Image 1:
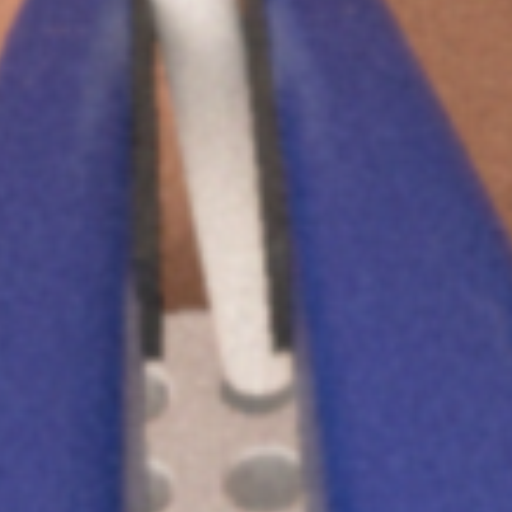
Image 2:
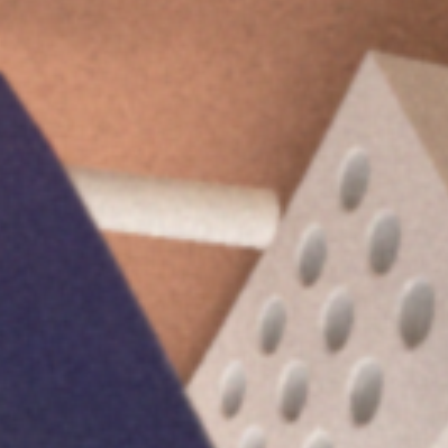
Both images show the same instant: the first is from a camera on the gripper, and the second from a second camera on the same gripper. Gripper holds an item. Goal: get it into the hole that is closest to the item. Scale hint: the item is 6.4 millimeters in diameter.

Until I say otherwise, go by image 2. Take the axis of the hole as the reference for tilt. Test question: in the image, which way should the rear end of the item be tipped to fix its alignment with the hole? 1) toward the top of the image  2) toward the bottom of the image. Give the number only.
1
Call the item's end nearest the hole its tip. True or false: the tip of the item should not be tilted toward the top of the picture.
True
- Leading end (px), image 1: (262, 366)
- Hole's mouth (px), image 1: (266, 479)
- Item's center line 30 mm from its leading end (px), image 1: (215, 110)
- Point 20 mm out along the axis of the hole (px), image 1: (254, 334)
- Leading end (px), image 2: (266, 218)
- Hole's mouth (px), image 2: (381, 243)
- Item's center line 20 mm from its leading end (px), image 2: (96, 197)
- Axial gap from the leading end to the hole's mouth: 15.1 mm
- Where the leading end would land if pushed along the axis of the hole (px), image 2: (382, 237)
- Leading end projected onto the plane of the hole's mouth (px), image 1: (271, 474)
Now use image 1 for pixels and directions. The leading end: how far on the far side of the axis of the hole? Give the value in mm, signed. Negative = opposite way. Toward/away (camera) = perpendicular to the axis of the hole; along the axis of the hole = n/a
0.6
